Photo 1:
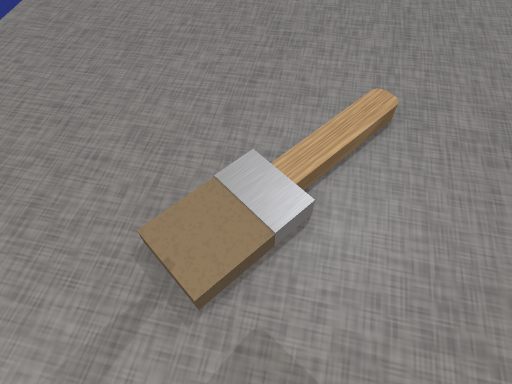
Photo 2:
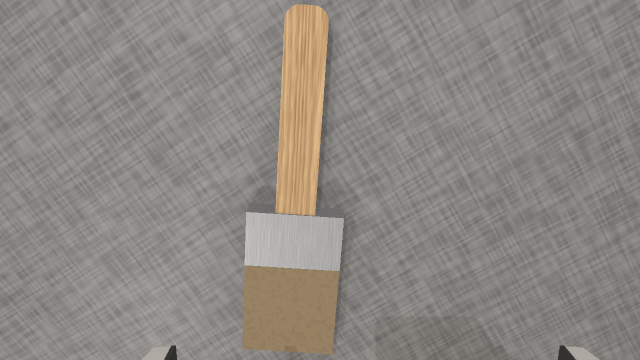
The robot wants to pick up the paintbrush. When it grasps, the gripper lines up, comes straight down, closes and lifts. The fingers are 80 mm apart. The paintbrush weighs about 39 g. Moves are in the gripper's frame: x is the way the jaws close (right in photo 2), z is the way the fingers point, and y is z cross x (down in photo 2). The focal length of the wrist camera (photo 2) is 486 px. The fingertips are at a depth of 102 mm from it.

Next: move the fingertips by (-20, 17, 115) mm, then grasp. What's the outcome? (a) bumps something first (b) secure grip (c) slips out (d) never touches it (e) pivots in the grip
d

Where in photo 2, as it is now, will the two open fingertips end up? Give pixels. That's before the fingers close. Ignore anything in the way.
(208, 230) and (386, 230)

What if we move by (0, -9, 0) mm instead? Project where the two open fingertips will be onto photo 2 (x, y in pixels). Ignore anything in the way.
(173, 316) and (563, 316)

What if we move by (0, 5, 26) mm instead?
(206, 309) and (508, 309)
